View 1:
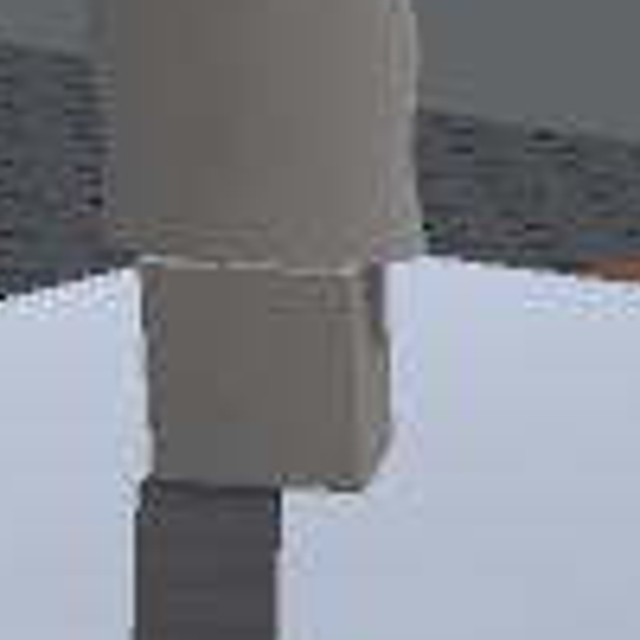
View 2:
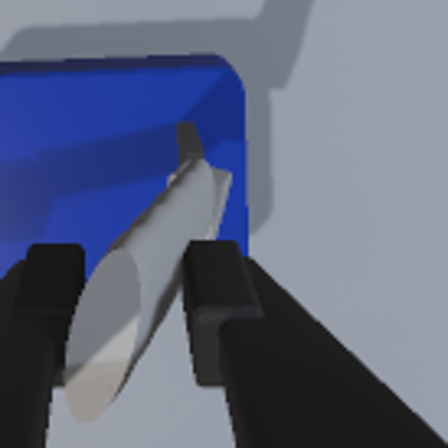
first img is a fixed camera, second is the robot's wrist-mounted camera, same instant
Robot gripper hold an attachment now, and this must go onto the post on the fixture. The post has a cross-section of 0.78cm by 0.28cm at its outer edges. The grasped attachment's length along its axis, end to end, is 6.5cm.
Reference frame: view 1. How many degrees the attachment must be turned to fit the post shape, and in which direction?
15° counterclockwise
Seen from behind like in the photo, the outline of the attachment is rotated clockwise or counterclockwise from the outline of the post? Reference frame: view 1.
clockwise
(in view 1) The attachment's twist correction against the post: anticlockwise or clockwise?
The twist correction is anticlockwise.
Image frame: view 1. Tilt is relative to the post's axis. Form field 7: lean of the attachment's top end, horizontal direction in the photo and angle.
Left, 4°
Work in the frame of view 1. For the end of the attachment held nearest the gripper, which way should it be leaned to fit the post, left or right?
right
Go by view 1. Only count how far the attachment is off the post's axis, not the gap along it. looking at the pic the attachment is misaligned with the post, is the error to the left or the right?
to the right
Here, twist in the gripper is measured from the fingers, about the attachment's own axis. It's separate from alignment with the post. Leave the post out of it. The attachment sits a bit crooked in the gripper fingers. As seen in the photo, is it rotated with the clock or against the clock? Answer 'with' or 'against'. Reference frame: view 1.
with
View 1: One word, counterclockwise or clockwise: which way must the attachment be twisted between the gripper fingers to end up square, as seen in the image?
counterclockwise
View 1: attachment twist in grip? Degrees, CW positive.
+16°
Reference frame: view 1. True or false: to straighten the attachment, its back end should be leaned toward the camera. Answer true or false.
false
